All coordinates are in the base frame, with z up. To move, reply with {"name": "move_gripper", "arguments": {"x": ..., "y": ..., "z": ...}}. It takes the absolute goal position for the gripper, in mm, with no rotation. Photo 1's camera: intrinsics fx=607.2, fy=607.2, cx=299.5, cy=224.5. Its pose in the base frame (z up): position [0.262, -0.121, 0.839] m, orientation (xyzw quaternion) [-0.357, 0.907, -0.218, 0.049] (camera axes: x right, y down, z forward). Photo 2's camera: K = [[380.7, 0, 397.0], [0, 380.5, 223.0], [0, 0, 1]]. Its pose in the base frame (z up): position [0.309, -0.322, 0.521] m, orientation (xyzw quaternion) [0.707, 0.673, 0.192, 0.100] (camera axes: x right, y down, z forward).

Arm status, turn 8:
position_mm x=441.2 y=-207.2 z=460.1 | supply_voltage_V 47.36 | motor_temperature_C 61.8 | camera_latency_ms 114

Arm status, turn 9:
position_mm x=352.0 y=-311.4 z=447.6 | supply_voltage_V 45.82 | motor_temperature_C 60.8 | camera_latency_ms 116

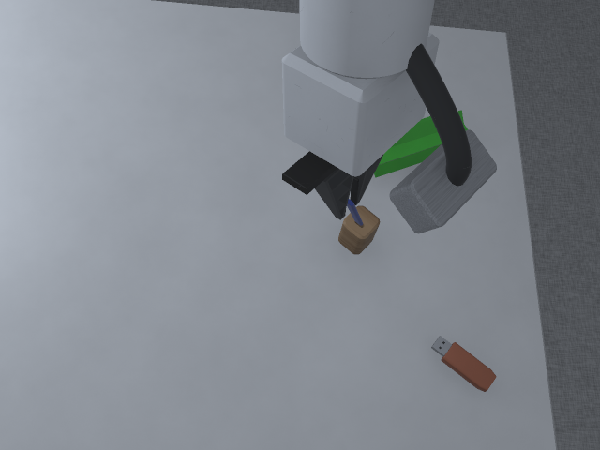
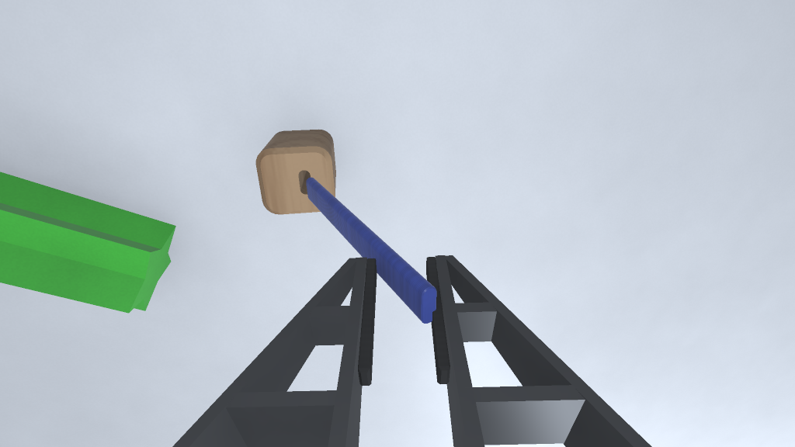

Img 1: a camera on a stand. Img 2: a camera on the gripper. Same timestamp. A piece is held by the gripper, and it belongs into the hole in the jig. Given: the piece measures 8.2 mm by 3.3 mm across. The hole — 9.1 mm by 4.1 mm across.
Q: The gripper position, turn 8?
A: x=441.2 y=-207.2 z=460.1
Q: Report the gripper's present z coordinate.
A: 447.6
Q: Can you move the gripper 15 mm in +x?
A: {"name": "move_gripper", "arguments": {"x": 367.0, "y": -311.4, "z": 447.6}}
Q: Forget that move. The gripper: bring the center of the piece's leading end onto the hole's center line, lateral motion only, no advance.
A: {"name": "move_gripper", "arguments": {"x": 351.9, "y": -314.1, "z": 447.6}}
